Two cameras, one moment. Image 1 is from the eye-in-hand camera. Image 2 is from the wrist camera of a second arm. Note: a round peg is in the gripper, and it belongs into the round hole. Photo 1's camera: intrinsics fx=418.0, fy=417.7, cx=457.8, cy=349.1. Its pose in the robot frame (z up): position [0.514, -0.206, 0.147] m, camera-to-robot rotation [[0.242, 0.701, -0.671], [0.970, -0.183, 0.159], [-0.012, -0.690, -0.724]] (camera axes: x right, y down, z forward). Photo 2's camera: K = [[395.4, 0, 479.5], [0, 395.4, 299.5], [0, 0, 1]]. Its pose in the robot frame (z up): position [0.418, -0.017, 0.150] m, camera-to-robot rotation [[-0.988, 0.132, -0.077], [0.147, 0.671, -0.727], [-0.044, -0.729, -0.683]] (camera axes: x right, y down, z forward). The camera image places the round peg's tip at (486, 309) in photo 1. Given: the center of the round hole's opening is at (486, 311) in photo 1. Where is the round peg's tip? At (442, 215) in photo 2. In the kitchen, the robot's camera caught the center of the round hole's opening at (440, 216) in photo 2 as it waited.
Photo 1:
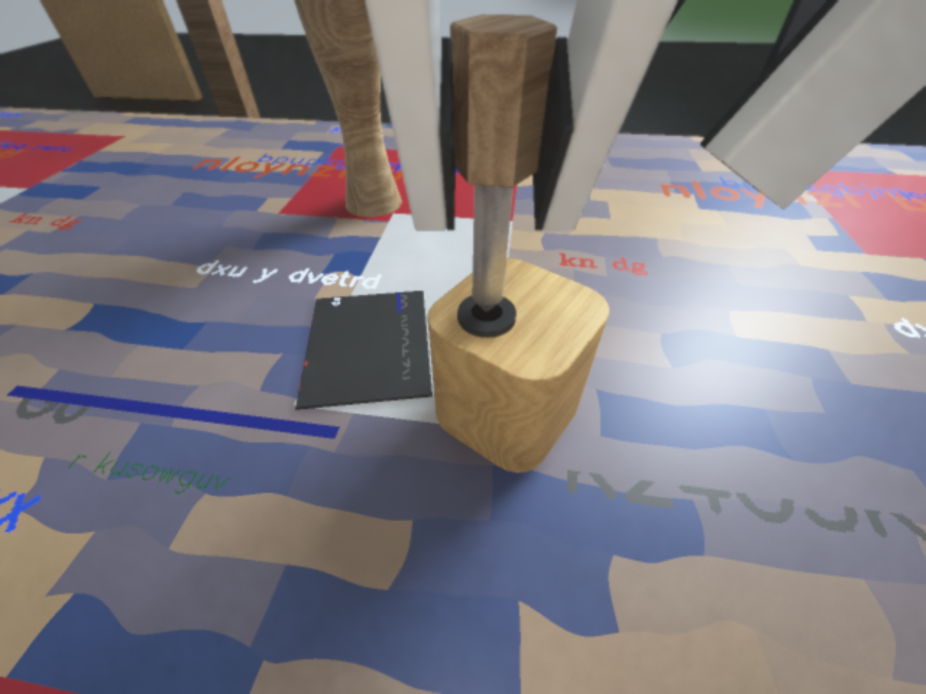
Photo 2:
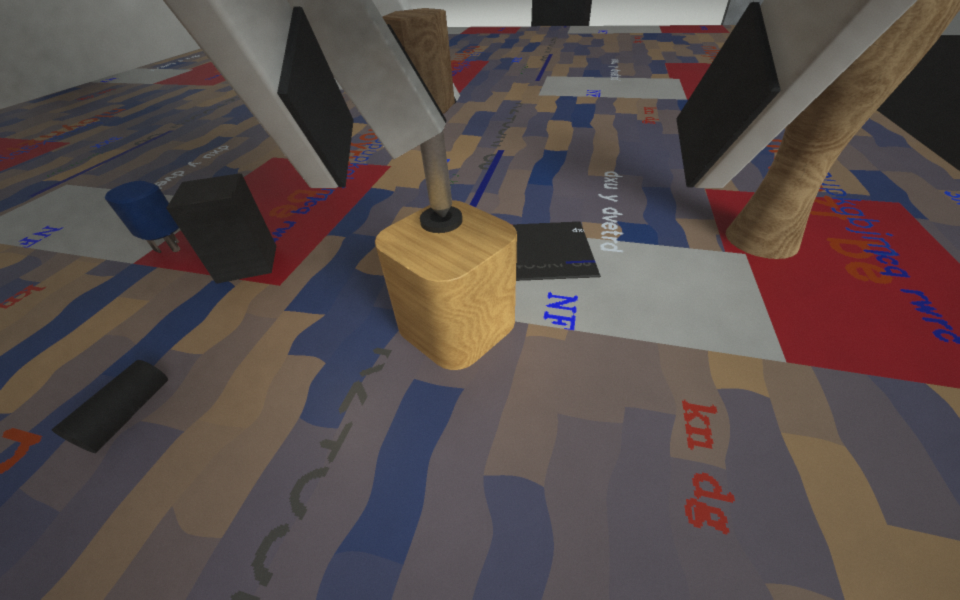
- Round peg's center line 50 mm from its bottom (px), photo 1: (495, 150)
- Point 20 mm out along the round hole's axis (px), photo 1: (489, 258)
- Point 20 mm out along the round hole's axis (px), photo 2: (435, 173)
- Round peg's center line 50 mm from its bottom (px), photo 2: (425, 94)
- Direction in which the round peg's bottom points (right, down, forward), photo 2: [0.06, 0.73, 0.68]
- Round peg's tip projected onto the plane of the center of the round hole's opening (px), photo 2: (442, 216)
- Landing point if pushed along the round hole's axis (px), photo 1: (486, 309)
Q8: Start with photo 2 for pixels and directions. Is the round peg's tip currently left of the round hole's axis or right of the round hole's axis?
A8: Right
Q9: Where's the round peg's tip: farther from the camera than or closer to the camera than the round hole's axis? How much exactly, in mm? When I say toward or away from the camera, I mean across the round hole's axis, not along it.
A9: Closer, 0.2 mm
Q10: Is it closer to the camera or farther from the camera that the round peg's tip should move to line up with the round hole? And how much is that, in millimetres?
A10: Farther, 0.2 mm
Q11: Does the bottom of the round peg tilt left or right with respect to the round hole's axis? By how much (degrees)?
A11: Right, 1°
